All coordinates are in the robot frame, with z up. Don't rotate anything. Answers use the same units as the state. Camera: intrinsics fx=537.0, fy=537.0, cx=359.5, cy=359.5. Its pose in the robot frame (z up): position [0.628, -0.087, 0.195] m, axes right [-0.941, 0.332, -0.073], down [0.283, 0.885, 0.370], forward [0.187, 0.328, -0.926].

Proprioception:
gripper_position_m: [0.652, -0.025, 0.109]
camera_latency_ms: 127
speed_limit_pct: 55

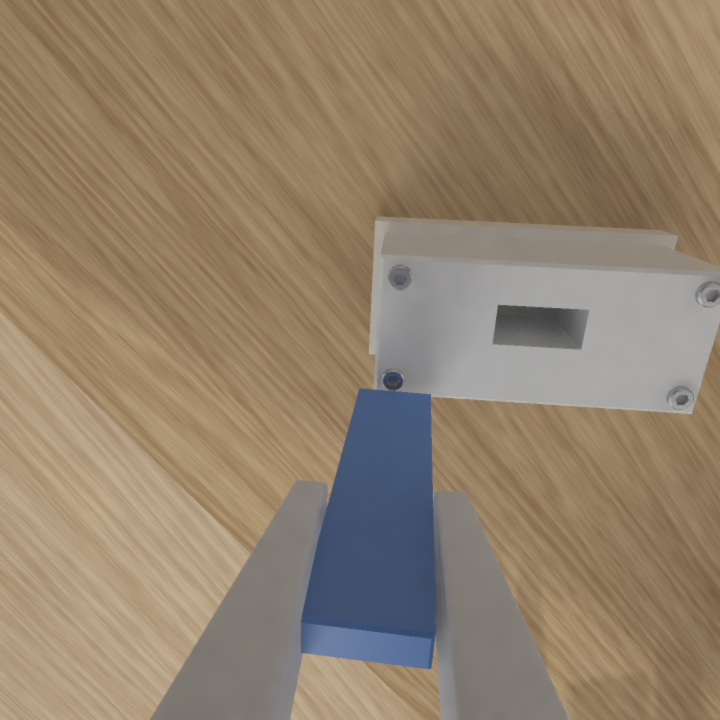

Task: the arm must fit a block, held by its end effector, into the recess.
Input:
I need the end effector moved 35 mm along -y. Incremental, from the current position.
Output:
[0.000, -0.035, 0.000]

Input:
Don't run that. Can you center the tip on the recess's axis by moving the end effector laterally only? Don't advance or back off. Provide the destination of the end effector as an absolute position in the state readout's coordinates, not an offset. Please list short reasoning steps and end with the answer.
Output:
Now at [0.652, -0.025, 0.109]
Move by [-0.044, -0.007, 0.000]
x: 0.652 - 0.044 = 0.608
y: -0.025 - 0.007 = -0.032
z: 0.109 + 0.000 = 0.109
=> [0.608, -0.032, 0.109]
